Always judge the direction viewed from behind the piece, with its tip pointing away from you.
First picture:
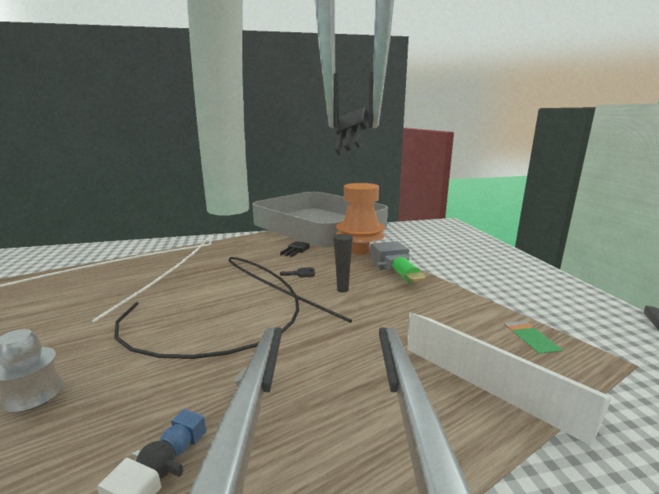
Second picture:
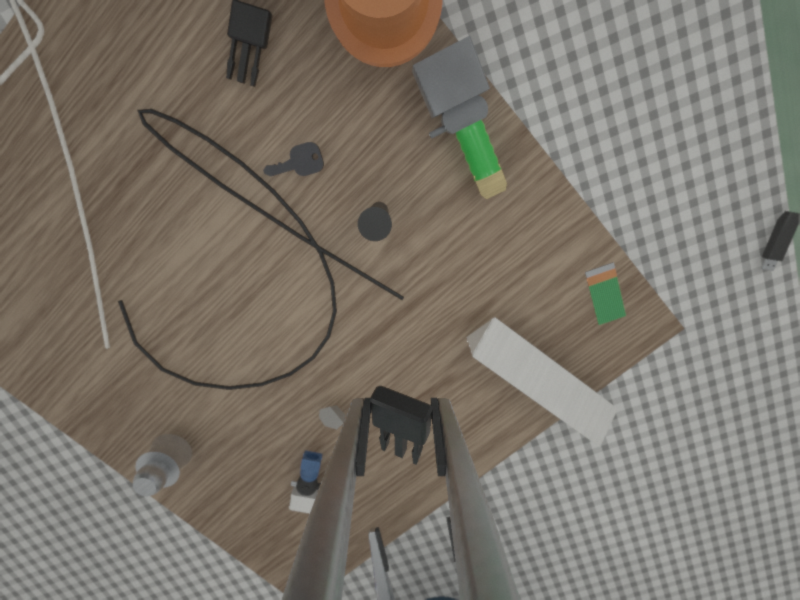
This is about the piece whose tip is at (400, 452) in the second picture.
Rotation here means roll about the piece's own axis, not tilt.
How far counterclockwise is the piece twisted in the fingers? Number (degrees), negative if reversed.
-24
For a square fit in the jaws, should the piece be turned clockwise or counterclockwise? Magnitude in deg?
counterclockwise, 24°
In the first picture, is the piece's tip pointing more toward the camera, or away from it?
toward
